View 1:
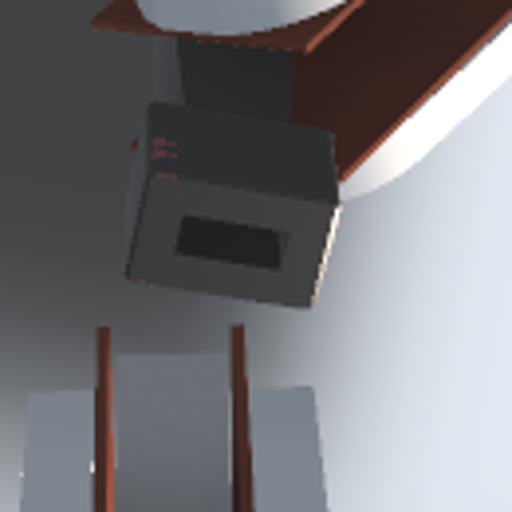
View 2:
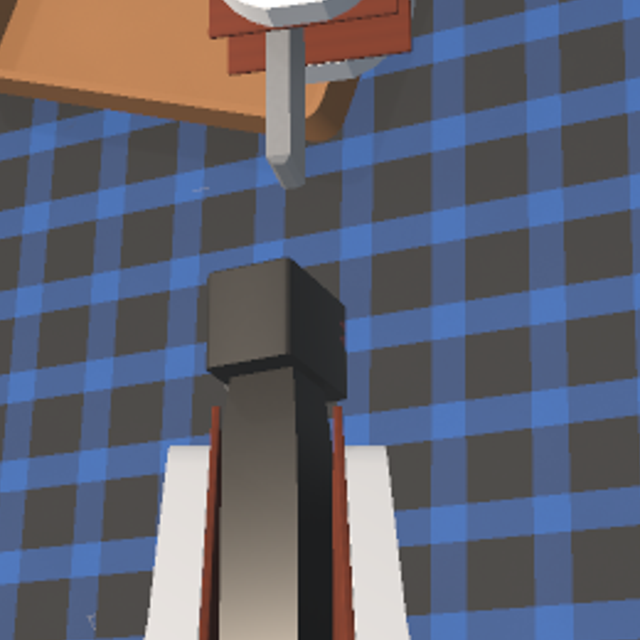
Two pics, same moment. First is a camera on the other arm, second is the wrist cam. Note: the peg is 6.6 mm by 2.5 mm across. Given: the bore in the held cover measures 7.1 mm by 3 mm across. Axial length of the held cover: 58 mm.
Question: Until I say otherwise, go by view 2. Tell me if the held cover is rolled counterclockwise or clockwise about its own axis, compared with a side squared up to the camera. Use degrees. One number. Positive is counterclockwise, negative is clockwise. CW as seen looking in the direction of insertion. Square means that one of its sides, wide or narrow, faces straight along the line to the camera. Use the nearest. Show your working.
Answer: Across its leading end, its midline runs from [236, 297] to [320, 280]
Square to the camera, that would run from [231, 289] to [324, 289]
So it's rolled about 26° counterclockwise
Answer: 26
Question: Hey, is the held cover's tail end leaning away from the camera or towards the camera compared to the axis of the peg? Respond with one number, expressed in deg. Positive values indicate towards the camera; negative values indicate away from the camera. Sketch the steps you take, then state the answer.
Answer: Leading end at [277, 289]
30 mm back along its center line: [277, 602]
If it were straight, that would be at [277, 602]
The difference has a component of 0.0 px away from the camera
At about 2.83 px/mm, that's 0.0 / 2.83 = 0.0 mm
Its tail end leans asin(0.0 / 30) = 0° that way
Answer: 0
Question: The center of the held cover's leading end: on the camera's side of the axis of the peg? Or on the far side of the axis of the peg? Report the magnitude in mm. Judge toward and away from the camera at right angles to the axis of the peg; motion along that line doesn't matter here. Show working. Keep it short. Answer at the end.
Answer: View 2: leading end at [277, 289], peg at [285, 176]
View 1: leading end at [232, 243], peg at [171, 365]
Let g be the gap along the axis, d the offset away from view 2's camera, and s the offset to the right in view 2
s ≈ -0.8 mm
In view 2 it looks 10.6 mm out along the axis: 0.89 g + 0.46 d = 10.6
In view 1 it looks 4.1 mm across the axis (right is positive): -0.97 d - 0.24 s = 4.1
Solving: g = 14.0 mm, d = -4.0 mm
Answer: camera's side, 4.0 mm
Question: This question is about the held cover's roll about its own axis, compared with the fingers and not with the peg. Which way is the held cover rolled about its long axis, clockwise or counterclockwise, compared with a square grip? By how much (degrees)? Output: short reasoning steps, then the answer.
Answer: Across its leading end, its midline runs from [236, 297] to [320, 280]
Square in the fingers, that would run from [231, 289] to [324, 289]
So it's rolled about 26° counterclockwise
Answer: counterclockwise, 26°
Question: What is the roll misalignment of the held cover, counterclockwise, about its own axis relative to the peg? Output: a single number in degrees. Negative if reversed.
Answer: 12
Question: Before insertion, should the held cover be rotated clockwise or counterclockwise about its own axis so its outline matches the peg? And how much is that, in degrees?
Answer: clockwise, 12°
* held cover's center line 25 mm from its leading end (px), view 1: [222, 65]
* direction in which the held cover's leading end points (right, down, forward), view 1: [0.01, 0.52, -0.85]
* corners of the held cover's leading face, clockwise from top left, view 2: [204, 271], [290, 254], [347, 305], [266, 321]
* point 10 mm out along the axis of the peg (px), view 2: [285, 268]
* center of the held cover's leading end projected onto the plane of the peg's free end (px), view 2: [277, 156]
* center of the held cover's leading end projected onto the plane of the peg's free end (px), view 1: [238, 361]
